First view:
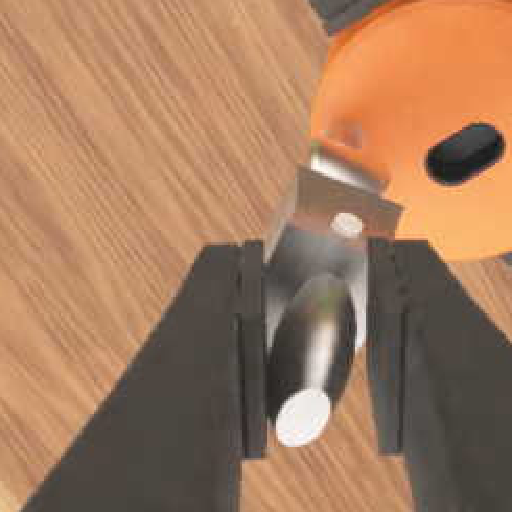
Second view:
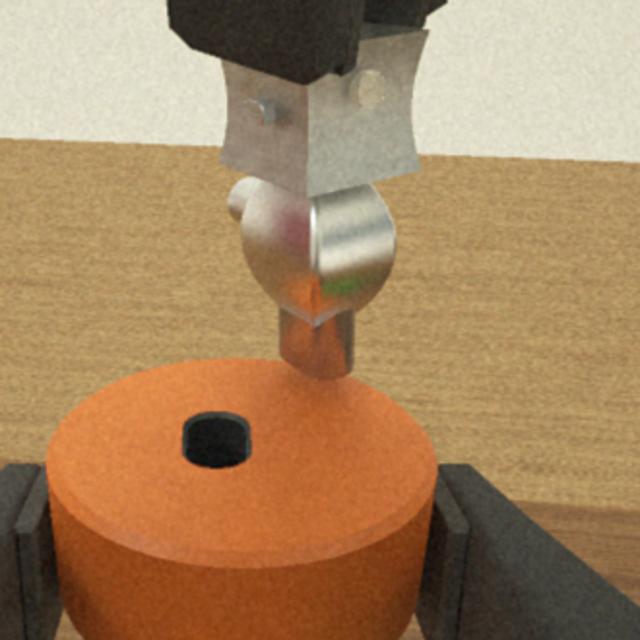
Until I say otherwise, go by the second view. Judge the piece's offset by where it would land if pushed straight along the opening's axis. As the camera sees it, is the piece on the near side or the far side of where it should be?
the far side
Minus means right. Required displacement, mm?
9.9 mm
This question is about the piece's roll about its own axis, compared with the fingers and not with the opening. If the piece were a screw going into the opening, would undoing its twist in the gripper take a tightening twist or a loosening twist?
It would take a loosening twist of 23 degrees.
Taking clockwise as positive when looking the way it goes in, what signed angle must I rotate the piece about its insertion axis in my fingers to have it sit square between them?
-23°
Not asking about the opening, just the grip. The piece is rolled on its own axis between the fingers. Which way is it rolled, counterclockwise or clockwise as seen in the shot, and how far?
Clockwise, 23°
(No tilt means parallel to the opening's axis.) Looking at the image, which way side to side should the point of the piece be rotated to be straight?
Left
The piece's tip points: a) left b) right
b
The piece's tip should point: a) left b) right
a
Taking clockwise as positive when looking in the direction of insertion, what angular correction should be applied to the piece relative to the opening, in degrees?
30°
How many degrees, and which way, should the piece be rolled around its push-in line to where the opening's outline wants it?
30° clockwise.
